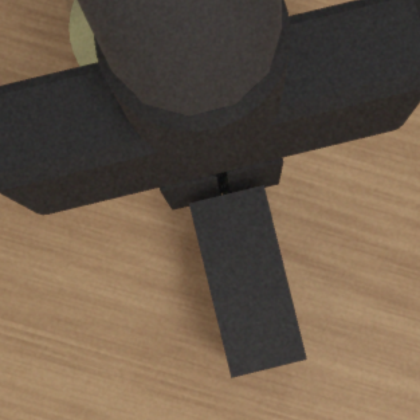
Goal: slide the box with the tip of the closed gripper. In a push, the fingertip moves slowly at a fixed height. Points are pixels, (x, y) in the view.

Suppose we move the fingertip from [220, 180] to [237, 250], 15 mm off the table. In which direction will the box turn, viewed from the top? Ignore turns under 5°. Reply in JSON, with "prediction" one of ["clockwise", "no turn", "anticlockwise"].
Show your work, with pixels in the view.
In the view, it goes mostly down.
The center of mass is at [247, 287].
The push's line passes through the center of mass.
Pushing down, through the center of mass, slides it with almost no turn.
Answer: {"prediction": "no turn"}
